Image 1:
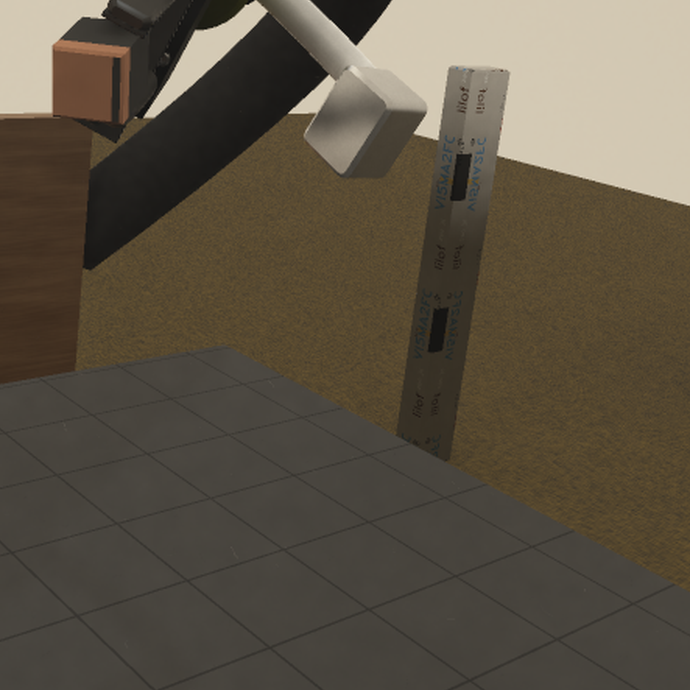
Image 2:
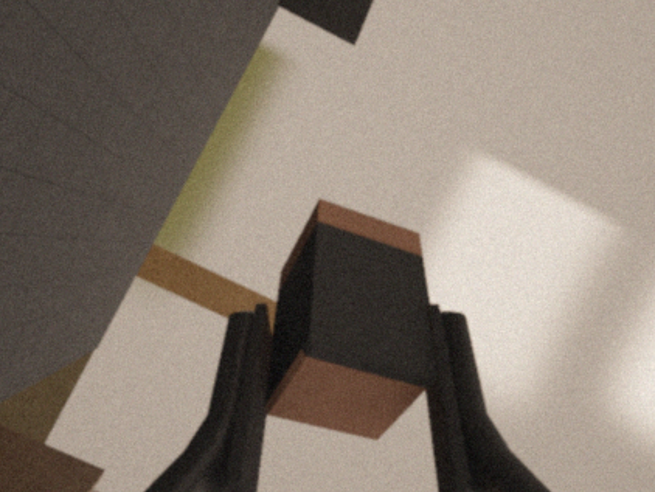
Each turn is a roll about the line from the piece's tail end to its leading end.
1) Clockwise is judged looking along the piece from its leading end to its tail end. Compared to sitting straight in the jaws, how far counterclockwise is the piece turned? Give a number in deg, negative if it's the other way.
24.2

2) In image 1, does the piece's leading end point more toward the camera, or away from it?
Toward

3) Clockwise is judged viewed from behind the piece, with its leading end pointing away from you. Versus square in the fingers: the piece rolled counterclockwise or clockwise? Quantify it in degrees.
Clockwise, 24.2 deg

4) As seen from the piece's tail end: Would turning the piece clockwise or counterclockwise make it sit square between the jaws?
Counterclockwise

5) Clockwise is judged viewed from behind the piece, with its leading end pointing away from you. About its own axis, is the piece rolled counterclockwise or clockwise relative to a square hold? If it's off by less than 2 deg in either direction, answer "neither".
Clockwise
